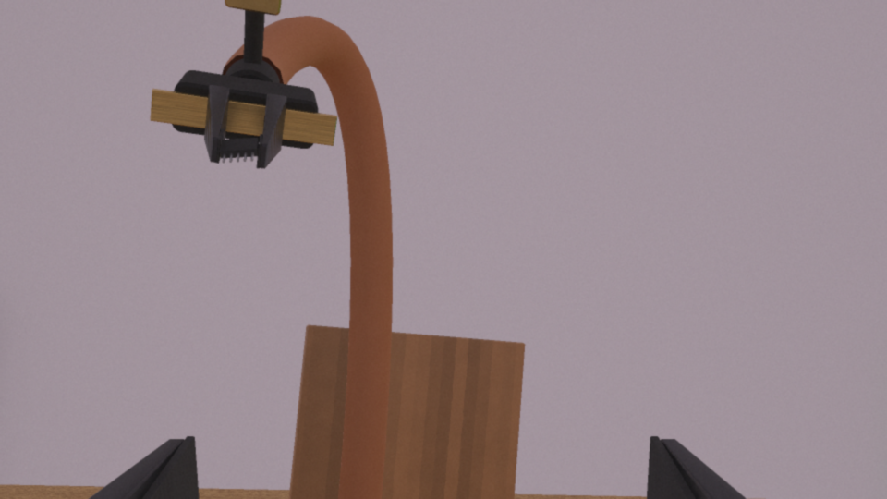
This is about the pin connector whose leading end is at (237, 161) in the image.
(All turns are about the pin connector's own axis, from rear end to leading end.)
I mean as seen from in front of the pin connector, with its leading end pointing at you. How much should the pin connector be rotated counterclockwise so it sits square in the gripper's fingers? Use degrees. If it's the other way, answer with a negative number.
-13

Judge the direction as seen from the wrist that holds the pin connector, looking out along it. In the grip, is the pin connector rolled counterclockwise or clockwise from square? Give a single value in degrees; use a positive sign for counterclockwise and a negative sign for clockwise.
-13
